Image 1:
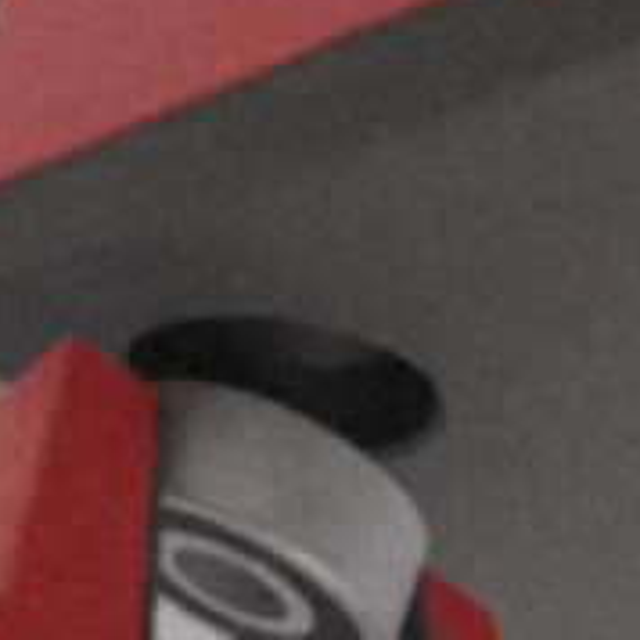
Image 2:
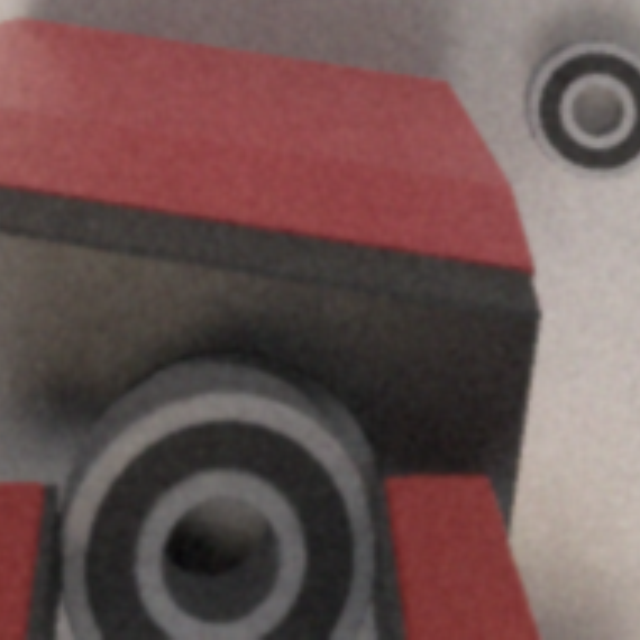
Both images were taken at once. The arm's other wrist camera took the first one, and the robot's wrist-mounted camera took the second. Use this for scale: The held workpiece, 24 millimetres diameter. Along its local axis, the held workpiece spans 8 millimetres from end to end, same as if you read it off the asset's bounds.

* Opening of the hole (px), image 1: [279, 396]
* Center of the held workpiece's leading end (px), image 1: [274, 478]
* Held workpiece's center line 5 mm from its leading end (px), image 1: [246, 543]
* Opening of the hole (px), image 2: [235, 497]
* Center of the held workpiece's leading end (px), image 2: [210, 517]
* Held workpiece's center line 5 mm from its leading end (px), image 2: [216, 543]
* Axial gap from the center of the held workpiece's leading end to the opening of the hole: 5.3 mm
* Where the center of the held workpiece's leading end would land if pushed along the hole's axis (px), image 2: [218, 482]
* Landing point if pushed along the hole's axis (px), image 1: [283, 407]
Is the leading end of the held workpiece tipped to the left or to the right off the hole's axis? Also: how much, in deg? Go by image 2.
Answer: 11.2 degrees left
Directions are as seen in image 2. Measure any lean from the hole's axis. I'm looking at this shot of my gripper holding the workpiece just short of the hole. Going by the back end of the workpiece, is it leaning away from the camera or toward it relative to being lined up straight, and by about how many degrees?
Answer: Toward the camera, 11.3°
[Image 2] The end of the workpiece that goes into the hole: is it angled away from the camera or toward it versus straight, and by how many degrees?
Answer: Away from the camera, 11.3°
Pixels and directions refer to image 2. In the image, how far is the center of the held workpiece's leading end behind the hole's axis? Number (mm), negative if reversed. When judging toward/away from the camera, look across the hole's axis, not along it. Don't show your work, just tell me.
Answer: -0.9
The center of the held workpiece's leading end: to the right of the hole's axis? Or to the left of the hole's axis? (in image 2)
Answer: Left
